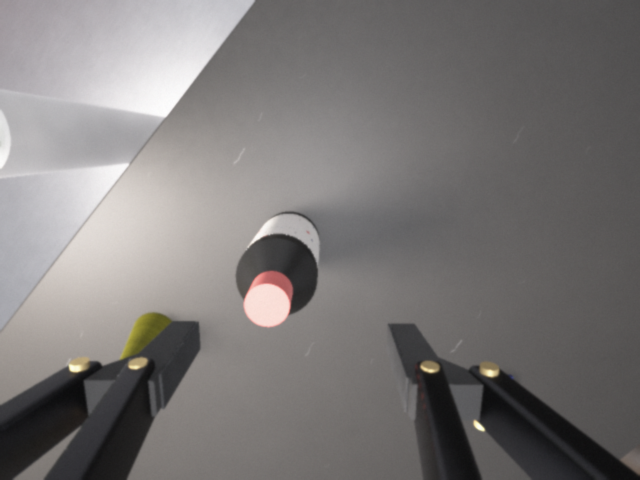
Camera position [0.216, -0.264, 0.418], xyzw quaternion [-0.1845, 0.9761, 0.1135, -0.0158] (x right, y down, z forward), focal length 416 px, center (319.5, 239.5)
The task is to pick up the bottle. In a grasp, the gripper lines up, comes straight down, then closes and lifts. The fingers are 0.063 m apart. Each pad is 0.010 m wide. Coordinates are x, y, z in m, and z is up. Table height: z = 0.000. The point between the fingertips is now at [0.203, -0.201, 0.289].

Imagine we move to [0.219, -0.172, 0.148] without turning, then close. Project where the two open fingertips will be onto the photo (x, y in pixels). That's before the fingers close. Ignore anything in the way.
[224, 270] and [317, 271]

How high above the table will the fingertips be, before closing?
0.148 m

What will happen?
It slips out as the fingers close.

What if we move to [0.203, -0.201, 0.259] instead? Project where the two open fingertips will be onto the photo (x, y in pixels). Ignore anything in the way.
[222, 302] and [377, 304]

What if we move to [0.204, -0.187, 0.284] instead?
[188, 361] and [366, 363]

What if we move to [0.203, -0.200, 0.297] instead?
[190, 350] and [389, 353]

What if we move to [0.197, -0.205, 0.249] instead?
[243, 290] and [391, 292]
